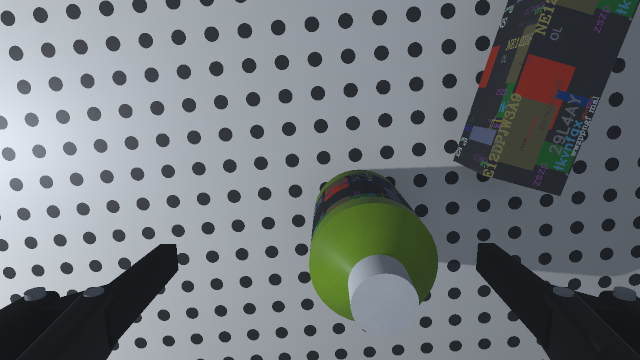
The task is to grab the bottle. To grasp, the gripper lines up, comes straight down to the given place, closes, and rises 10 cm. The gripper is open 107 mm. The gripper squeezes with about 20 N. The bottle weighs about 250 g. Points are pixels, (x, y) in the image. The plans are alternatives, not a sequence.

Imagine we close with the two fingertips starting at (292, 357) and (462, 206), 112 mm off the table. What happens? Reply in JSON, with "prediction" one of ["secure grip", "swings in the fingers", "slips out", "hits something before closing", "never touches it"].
{"prediction": "secure grip"}

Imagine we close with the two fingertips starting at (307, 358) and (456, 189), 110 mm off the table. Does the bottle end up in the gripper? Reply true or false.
true

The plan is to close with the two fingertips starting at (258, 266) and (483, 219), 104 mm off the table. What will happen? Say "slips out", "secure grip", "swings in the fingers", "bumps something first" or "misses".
slips out

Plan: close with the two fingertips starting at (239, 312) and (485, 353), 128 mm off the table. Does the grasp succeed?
No.

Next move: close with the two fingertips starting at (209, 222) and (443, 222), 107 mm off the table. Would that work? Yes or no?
No

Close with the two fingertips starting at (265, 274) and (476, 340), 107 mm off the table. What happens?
It slips out of the fingers as they lift.

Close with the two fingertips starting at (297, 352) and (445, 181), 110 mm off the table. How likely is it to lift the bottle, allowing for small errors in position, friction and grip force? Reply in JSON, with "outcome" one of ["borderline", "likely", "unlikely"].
{"outcome": "borderline"}
